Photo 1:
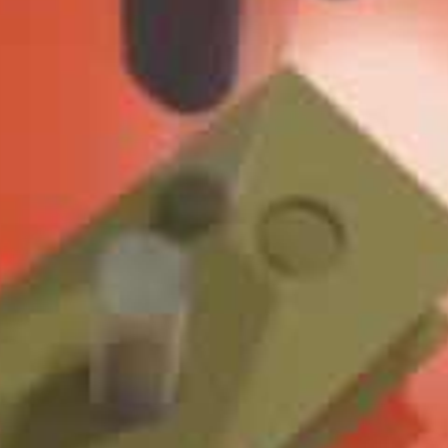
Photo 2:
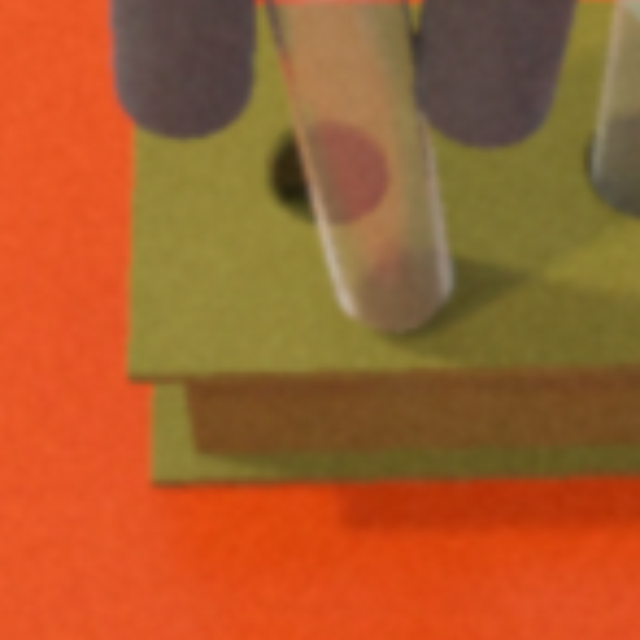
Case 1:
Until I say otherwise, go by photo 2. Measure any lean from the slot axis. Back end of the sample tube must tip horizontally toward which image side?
Right
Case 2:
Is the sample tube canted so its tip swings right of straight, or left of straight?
Right
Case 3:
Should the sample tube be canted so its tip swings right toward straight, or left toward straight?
Left
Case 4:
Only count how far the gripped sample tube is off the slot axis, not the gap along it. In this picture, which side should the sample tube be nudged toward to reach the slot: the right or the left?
It should be nudged toward the left.
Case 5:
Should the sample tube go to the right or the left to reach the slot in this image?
The left
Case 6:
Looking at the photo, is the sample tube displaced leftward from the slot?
No
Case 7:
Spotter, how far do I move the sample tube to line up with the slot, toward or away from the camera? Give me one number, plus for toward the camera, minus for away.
-10 mm
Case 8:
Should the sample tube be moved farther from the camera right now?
Yes
